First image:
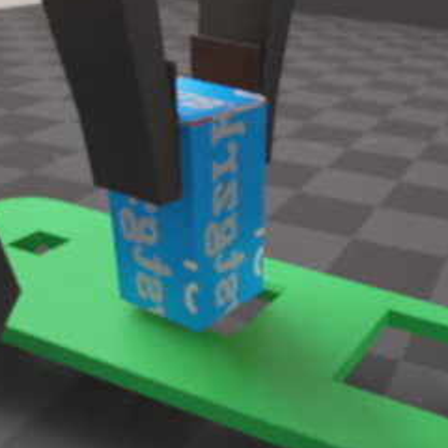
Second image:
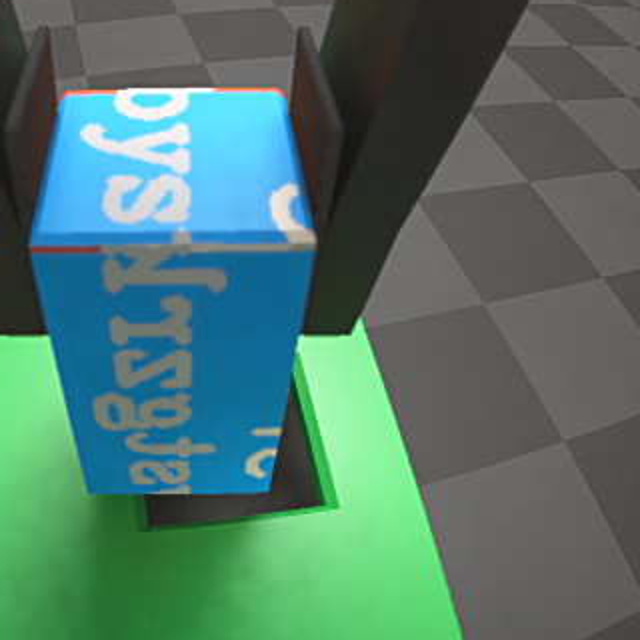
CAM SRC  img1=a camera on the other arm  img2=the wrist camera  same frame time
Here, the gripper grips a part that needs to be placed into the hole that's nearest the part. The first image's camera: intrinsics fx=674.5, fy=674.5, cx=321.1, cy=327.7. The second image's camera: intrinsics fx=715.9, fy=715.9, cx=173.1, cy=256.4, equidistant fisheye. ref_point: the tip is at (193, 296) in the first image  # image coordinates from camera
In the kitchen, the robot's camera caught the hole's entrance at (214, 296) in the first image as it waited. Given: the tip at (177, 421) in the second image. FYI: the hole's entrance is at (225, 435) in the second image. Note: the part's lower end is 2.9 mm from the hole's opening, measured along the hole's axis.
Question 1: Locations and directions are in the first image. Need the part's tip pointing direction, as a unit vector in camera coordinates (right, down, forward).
[-0.06, 0.84, 0.53]

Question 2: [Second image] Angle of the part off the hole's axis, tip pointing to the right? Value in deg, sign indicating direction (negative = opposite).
1

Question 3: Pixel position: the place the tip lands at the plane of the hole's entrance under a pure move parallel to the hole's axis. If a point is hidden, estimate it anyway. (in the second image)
(177, 430)

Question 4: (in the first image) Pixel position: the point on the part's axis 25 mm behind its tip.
(189, 209)

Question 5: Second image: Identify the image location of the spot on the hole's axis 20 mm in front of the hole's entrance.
(234, 361)

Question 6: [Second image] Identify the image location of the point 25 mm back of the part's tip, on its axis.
(175, 320)

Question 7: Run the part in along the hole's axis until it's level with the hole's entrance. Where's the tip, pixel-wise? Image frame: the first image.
(193, 306)

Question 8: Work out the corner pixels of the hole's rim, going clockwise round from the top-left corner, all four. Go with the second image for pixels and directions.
(133, 374), (292, 359), (328, 501), (146, 522)

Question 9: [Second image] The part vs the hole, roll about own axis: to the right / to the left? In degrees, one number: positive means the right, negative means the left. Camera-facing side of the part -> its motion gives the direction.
-6

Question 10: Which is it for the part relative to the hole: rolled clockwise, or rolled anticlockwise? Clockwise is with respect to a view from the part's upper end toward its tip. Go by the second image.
Clockwise

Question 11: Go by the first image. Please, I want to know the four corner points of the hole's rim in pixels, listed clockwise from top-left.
(142, 303), (200, 265), (282, 288), (231, 332)

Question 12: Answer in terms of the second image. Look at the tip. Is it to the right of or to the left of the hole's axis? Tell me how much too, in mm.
Left, 7.8 mm

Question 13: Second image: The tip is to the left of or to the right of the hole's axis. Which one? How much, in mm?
Left, 7.8 mm

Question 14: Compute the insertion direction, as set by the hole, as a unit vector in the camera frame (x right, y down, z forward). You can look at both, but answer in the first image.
[-0.07, 0.85, 0.52]

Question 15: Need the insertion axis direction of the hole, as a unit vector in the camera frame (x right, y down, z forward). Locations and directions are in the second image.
[0.00, 0.71, 0.70]

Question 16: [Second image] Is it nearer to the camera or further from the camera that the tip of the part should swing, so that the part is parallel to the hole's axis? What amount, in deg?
0 degrees

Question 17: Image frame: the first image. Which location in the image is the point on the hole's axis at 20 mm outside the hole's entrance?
(213, 229)
